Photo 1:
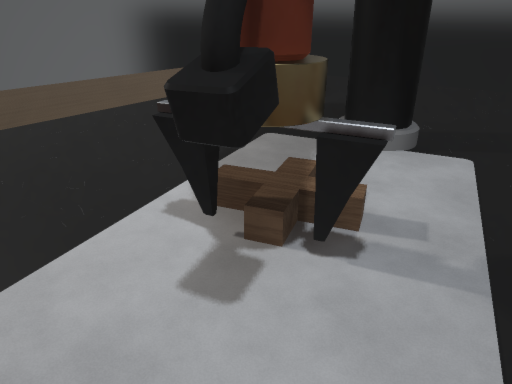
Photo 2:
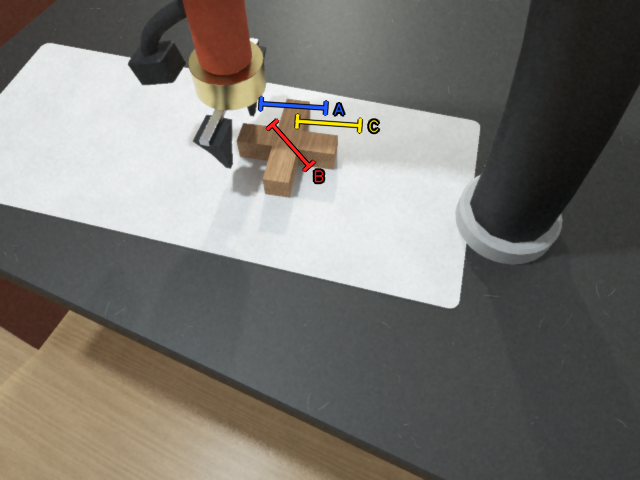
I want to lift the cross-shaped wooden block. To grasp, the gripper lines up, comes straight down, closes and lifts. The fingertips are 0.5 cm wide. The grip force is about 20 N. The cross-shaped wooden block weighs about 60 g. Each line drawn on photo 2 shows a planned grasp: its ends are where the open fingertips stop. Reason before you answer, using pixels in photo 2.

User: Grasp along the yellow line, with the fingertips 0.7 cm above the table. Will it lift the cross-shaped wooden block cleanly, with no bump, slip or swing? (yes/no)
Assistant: Open fingertips: (297, 121) and (359, 125)
Way in: a finger hits the cross-shaped wooden block at (296, 111).
Answer: no
